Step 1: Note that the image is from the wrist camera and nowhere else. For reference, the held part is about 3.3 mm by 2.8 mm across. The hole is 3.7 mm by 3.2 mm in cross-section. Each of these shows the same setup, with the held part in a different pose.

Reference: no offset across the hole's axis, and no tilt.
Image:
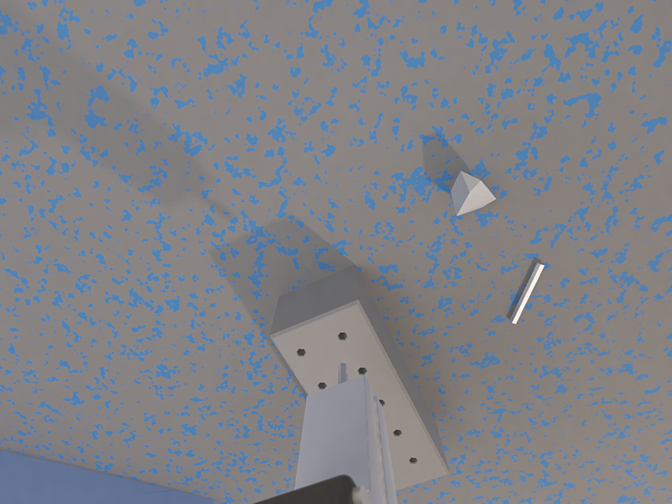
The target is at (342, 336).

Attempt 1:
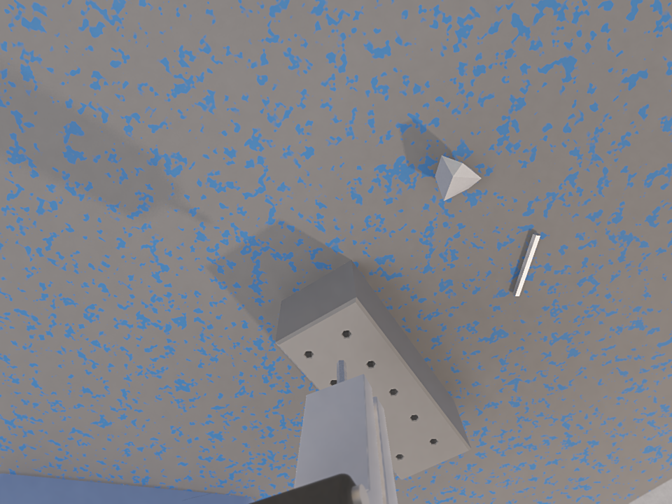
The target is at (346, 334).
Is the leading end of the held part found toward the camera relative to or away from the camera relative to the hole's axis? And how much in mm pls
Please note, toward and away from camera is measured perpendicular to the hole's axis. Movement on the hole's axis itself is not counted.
Toward, 3 mm
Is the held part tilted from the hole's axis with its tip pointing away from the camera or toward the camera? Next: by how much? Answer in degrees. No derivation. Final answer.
0°
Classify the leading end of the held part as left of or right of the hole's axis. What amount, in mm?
Left, 3 mm
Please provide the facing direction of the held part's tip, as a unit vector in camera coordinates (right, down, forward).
[-0.02, -0.46, 0.89]
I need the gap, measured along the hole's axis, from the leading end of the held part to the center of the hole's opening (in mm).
19 mm

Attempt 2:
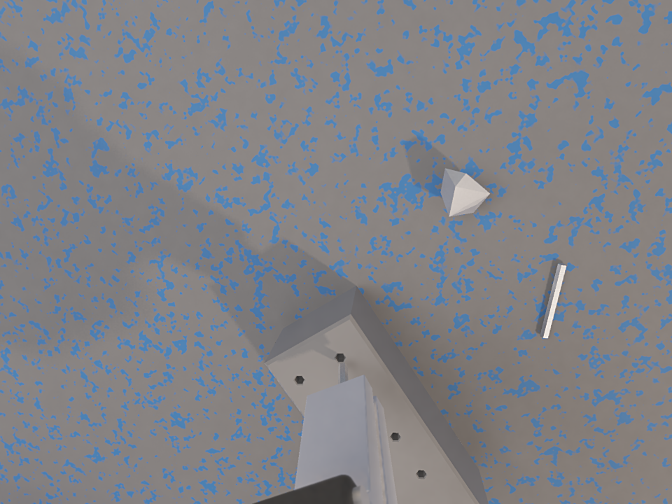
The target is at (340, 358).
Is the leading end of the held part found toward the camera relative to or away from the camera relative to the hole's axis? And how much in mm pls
Away, 1 mm
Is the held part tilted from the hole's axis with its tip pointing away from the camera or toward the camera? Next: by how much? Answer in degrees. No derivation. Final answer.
Toward, 8°
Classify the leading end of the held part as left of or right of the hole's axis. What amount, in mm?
Right, 1 mm
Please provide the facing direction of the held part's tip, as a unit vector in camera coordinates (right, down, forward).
[0.01, -0.41, 0.91]
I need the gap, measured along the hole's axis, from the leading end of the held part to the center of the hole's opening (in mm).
3 mm

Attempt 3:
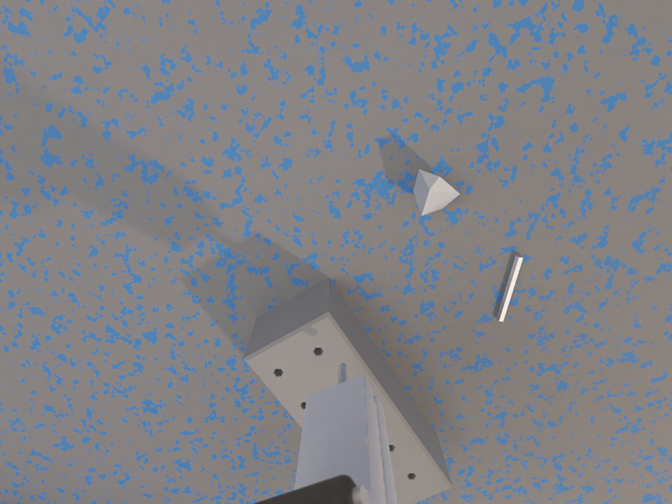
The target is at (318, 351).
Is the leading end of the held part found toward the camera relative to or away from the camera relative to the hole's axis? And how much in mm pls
Toward, 1 mm
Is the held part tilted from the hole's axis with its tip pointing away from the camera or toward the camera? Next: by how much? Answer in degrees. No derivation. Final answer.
Toward, 3°
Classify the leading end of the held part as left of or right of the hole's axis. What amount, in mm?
Right, 9 mm
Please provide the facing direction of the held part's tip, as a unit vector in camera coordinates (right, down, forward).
[0.01, -0.41, 0.91]
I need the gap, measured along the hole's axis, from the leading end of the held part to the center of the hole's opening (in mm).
10 mm

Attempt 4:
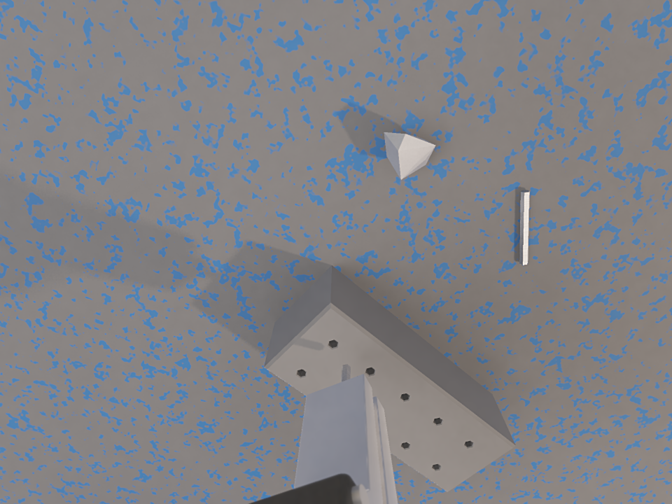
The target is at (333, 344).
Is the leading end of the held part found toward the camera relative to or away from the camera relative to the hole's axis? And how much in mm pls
Away, 4 mm
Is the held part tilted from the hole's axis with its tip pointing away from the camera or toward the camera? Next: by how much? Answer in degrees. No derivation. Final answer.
Away, 1°
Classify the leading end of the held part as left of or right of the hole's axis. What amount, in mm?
Right, 5 mm
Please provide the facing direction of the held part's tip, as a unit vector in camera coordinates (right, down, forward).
[0.06, -0.39, 0.92]
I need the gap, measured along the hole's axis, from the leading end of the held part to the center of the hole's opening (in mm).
8 mm

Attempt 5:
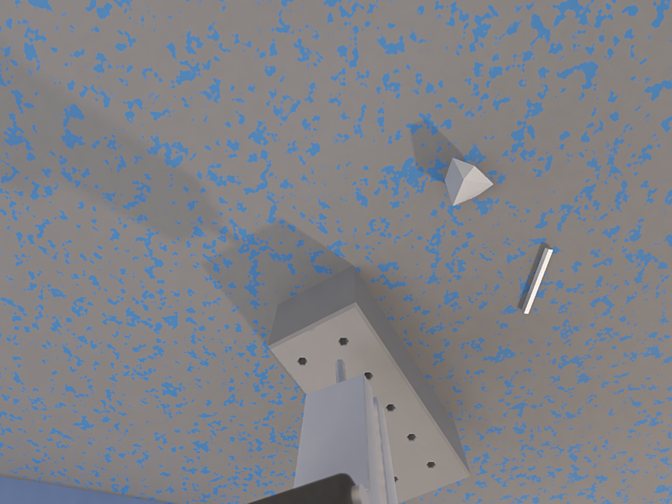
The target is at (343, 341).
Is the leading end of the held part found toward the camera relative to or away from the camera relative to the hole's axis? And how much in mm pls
Away, 1 mm
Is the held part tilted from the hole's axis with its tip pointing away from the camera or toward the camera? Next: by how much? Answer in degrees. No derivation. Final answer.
Toward, 4°
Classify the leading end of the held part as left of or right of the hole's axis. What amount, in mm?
Left, 1 mm
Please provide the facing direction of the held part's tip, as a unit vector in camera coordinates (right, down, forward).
[-0.04, -0.47, 0.88]
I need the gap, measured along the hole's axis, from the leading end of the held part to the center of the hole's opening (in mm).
10 mm
